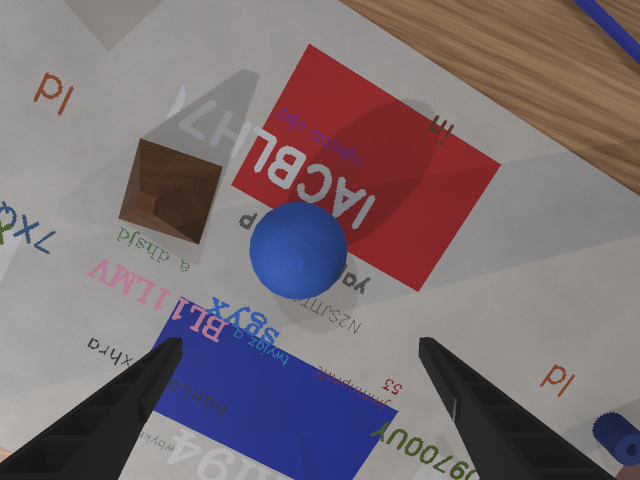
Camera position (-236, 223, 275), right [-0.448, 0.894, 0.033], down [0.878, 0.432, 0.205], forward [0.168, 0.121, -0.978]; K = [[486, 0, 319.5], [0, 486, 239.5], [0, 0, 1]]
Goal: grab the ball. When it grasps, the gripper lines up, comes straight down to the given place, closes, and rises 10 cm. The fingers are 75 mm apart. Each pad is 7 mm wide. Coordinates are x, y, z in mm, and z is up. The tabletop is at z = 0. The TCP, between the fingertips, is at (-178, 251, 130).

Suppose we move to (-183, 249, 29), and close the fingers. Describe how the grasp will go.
It's held firmly, and lifts cleanly.

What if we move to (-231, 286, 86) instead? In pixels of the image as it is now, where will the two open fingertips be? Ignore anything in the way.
(345, 220) and (533, 222)

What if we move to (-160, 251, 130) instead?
(161, 391) and (393, 390)
